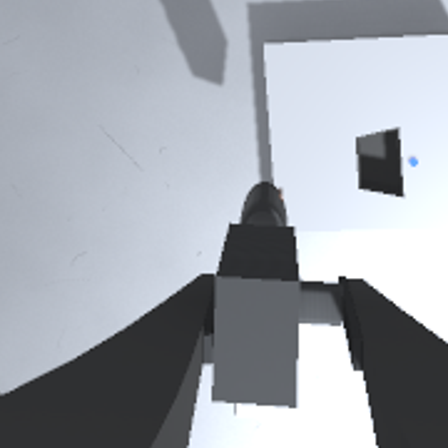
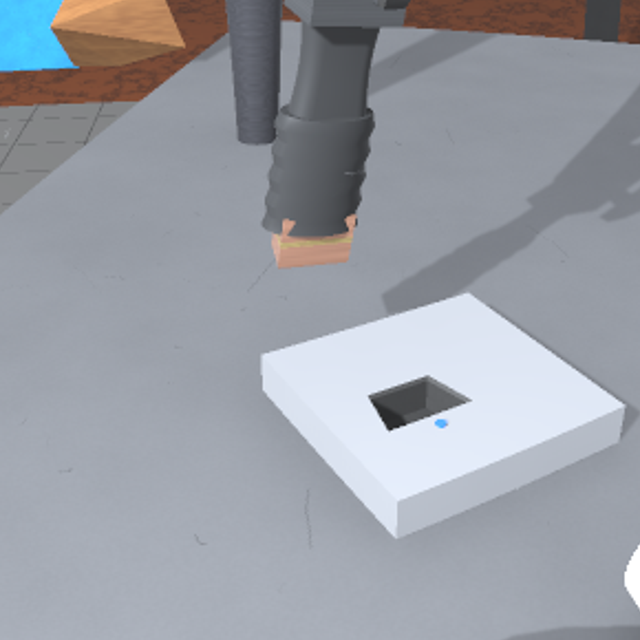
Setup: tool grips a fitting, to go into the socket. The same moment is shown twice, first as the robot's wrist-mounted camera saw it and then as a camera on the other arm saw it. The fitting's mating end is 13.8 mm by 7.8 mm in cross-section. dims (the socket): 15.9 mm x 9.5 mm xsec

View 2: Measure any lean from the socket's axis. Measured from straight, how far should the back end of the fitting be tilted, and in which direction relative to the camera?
3°, away from the camera
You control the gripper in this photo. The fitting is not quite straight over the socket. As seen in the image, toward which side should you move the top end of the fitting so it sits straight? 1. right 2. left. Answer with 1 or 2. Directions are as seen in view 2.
2
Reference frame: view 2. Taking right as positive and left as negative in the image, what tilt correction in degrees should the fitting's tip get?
9°
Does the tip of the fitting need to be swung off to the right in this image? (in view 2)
Yes.
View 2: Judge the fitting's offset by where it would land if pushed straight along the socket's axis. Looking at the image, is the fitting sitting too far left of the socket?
Yes
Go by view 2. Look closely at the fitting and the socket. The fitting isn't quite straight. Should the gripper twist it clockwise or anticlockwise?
anticlockwise
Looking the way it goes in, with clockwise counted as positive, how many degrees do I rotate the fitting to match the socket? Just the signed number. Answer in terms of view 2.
-5
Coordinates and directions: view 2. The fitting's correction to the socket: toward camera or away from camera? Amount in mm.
Toward camera, 19.2 mm.
